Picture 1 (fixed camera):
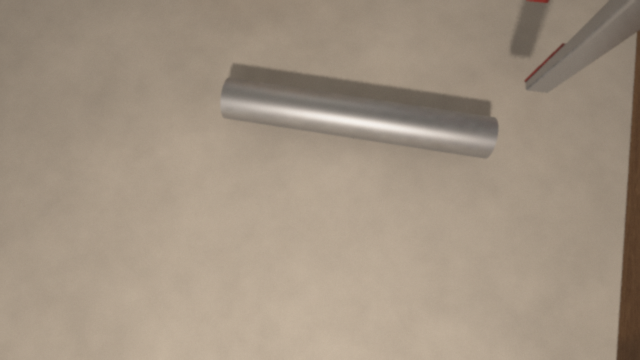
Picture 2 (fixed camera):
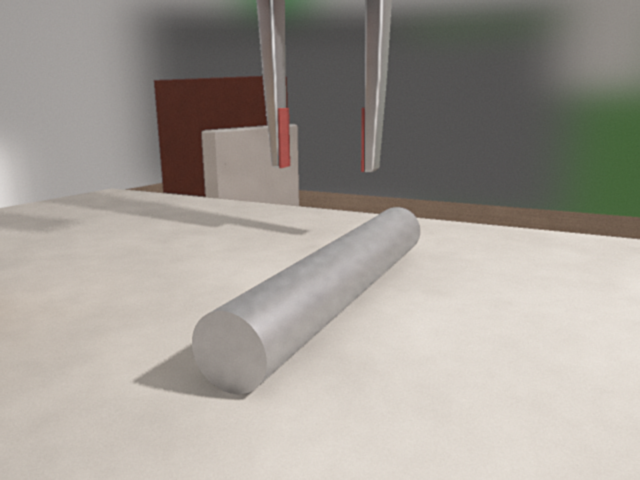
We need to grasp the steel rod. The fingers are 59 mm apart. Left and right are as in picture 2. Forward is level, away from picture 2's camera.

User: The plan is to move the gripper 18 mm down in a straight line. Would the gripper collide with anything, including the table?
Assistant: No.
